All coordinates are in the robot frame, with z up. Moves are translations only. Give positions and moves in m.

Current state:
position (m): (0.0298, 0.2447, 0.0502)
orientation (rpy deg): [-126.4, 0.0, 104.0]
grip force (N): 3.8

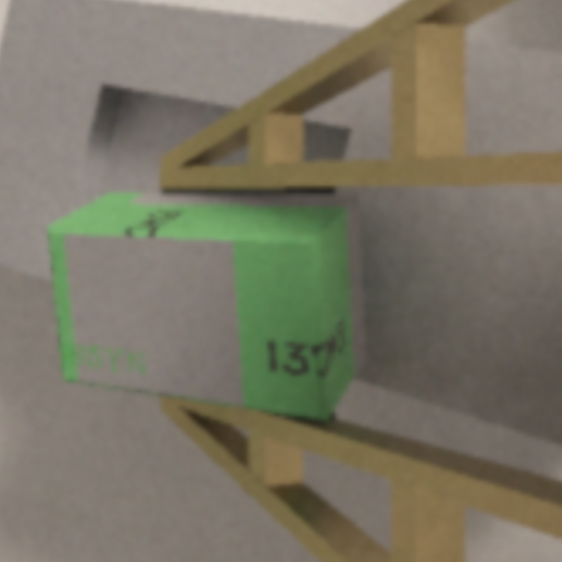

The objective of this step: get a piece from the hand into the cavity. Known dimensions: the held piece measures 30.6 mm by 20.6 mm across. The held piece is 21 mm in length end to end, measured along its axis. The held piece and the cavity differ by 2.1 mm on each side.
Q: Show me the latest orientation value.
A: [-126.4, 0.0, 104.0]
